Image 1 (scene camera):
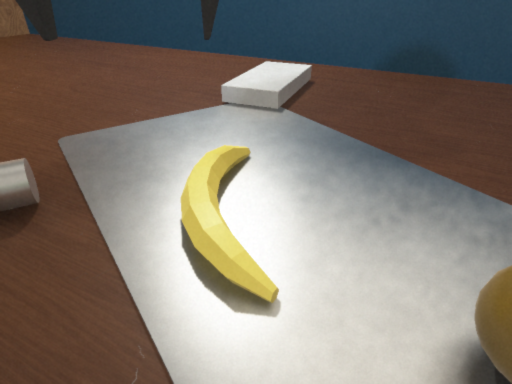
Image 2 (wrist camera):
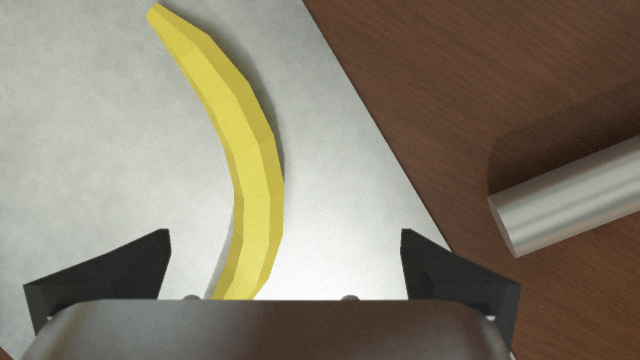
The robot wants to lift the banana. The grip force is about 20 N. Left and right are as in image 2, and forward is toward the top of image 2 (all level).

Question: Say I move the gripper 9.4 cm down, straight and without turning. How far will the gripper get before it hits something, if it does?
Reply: All the way

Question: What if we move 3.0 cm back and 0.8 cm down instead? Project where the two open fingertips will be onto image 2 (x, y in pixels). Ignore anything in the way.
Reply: [185, 305] and [392, 305]

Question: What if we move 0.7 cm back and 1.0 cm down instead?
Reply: [180, 244] and [395, 244]

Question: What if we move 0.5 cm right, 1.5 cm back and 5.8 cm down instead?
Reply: [221, 203] and [392, 203]

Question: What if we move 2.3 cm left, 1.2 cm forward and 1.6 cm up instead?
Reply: [68, 230] and [329, 230]

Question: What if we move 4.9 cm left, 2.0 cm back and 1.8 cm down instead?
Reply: [52, 265] and [254, 265]

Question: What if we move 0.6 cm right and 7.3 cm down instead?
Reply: [226, 158] and [391, 158]

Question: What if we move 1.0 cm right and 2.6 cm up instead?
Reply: [185, 287] and [451, 286]
